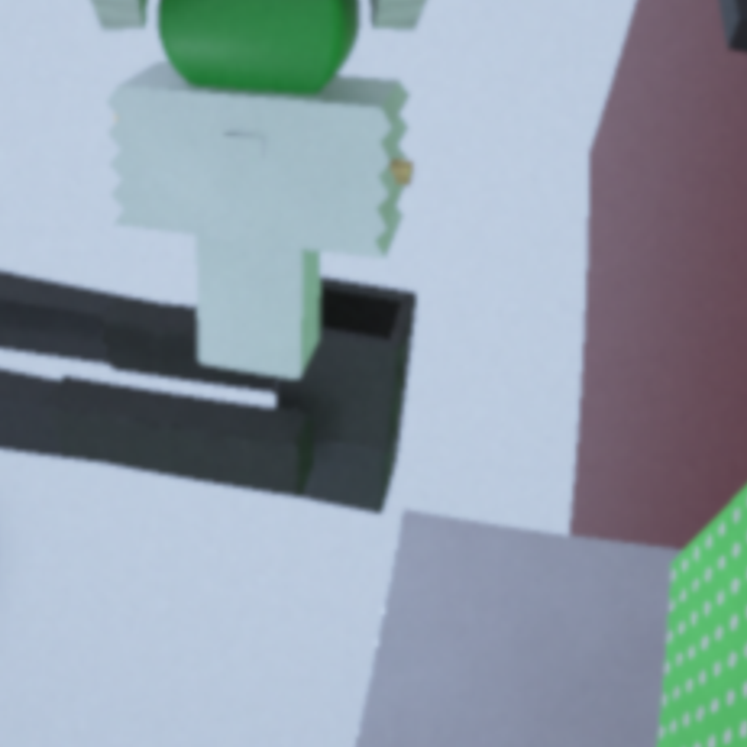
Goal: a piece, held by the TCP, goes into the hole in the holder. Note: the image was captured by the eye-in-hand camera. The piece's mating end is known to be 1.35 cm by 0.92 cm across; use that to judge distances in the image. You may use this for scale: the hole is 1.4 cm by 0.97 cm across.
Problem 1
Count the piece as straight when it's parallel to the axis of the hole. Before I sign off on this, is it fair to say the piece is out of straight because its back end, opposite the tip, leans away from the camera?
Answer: Yes

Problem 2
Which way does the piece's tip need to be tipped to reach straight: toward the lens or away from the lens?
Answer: Away from the lens, by 9°.

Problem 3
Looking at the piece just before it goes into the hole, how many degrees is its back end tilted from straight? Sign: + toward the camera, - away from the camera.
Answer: -9°

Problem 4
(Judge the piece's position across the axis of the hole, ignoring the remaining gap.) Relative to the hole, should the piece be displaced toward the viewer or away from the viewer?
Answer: Away from the viewer

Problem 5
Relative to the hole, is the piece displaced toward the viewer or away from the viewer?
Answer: Toward the viewer

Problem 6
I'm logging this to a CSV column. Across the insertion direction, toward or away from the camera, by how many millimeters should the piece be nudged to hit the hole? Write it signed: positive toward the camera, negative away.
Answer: -12.4

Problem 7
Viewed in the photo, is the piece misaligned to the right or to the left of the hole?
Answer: Left

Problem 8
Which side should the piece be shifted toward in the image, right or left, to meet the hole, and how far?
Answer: Right, 12.0 mm

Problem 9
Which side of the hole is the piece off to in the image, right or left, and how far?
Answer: Left, 12.0 mm
